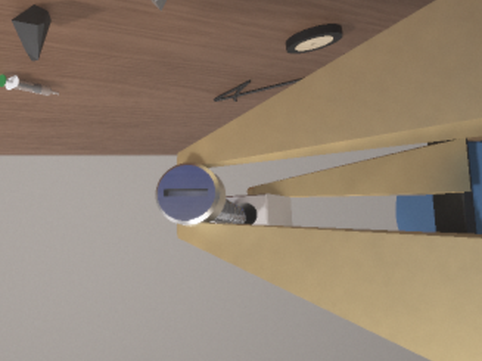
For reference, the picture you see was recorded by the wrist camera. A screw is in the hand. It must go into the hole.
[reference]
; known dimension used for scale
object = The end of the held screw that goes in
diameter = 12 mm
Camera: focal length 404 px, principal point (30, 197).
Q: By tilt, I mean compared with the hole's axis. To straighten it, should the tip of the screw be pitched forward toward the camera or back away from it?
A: The tip should be pitched forward toward the camera.

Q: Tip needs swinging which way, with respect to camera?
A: Toward the camera.

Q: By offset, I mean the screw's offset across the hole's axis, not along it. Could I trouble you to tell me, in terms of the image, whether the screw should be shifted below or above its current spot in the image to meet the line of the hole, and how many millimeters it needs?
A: Above, 1 mm

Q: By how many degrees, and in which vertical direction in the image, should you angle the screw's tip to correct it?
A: 6° up

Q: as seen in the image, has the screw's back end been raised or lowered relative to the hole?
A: it's been raised.

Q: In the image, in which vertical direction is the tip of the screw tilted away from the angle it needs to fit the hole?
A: Down

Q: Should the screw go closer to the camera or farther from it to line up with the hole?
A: Closer
